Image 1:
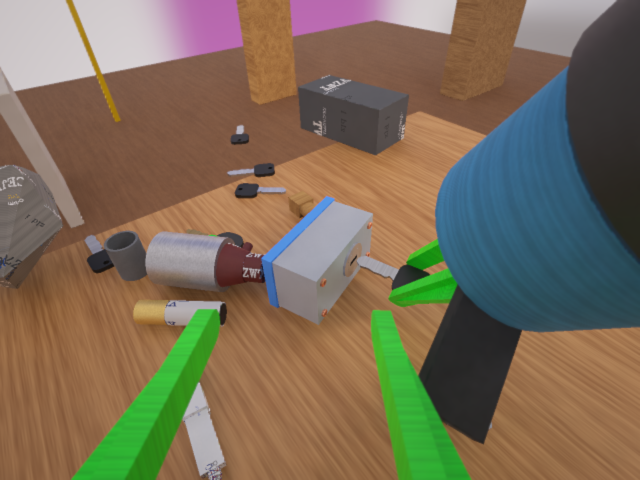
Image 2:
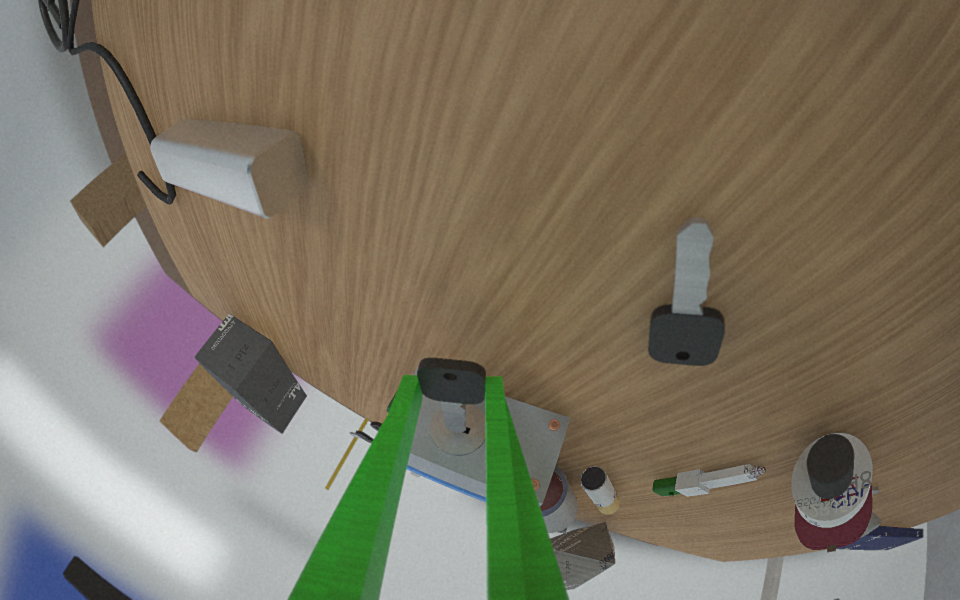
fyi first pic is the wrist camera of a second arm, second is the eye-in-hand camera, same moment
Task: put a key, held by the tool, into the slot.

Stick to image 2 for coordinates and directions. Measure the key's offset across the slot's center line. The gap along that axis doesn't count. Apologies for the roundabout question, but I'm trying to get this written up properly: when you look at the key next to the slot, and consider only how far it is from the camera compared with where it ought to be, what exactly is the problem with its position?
It's too close to the camera
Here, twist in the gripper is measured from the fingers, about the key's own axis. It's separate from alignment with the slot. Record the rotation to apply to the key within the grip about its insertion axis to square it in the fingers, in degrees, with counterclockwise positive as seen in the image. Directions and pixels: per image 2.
+6°
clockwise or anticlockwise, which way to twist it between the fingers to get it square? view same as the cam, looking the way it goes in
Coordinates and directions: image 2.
anticlockwise
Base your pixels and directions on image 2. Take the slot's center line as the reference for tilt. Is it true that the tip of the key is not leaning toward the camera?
No
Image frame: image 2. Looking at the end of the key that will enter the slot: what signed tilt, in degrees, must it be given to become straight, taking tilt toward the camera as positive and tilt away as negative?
-3°
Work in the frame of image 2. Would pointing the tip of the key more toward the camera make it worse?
Yes
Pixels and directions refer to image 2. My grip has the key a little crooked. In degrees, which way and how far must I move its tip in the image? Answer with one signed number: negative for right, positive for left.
-2°
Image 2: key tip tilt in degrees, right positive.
-2
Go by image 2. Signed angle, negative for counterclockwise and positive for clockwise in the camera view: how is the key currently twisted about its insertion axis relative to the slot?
-16°
